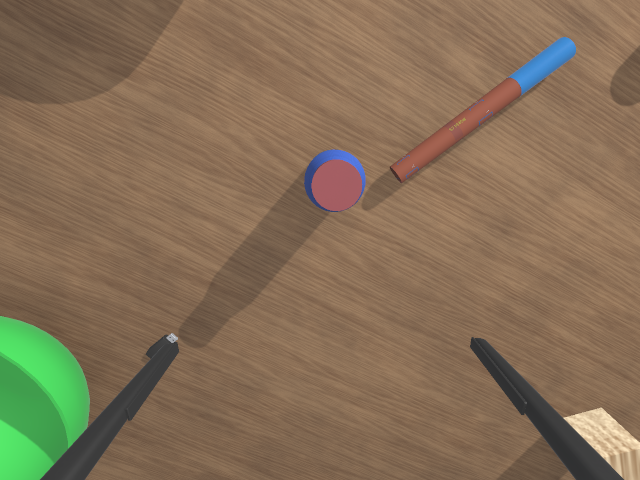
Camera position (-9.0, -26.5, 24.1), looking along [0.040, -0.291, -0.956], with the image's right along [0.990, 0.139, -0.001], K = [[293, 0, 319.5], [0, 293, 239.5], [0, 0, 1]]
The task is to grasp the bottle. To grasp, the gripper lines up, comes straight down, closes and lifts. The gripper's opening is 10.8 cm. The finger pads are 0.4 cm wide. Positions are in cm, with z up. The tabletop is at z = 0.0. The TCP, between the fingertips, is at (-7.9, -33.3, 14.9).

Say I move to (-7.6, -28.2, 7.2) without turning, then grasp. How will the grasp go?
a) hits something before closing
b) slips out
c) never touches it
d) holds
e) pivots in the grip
d
